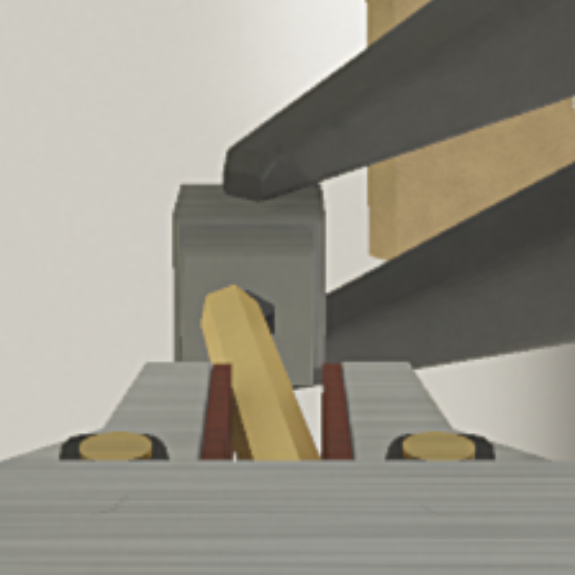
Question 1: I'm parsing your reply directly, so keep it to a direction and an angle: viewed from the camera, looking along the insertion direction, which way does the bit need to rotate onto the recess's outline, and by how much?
counterclockwise 11°
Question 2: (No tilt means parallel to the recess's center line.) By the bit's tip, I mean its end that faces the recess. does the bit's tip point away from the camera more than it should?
yes
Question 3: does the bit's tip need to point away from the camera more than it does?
no
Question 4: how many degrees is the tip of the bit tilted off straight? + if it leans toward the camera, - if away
-3°
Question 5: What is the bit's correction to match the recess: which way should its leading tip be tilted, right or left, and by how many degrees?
Right, 7 degrees
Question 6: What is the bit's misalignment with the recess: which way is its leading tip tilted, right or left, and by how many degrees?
Left, 7 degrees
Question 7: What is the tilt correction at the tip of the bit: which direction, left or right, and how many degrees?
Right, 7°
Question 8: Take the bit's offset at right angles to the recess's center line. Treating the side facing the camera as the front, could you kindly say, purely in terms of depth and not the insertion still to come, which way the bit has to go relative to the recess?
Toward the back
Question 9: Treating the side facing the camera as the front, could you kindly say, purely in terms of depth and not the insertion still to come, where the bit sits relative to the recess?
In front of it
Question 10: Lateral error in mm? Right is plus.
-1.9 mm
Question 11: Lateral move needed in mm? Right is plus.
1.9 mm
